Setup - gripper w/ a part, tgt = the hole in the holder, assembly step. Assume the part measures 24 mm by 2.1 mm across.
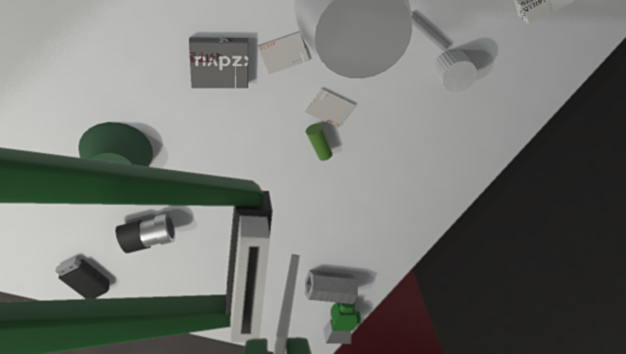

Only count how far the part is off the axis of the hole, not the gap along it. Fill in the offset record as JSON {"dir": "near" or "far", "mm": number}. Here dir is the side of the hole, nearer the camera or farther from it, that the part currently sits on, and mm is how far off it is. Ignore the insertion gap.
{"dir": "far", "mm": 2.2}

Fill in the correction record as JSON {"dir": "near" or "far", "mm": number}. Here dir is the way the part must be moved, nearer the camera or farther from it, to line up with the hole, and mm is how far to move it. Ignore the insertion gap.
{"dir": "near", "mm": 2.2}

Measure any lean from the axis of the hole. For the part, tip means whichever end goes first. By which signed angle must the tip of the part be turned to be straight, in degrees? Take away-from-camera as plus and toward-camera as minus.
+2°

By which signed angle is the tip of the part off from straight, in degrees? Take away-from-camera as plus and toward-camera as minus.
-2°

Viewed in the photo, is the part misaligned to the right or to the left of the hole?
Right

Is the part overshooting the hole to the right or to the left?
right

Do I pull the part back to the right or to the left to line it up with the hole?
left

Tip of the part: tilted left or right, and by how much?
Right by 12°
